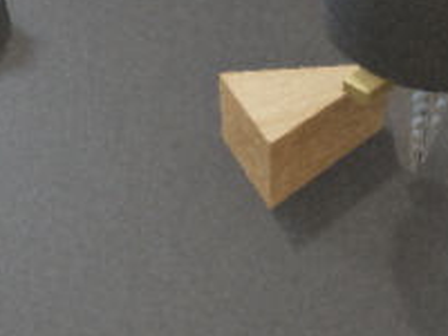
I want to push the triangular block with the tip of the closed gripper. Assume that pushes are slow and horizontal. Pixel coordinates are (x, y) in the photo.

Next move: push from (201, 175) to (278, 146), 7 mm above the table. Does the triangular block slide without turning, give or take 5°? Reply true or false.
true
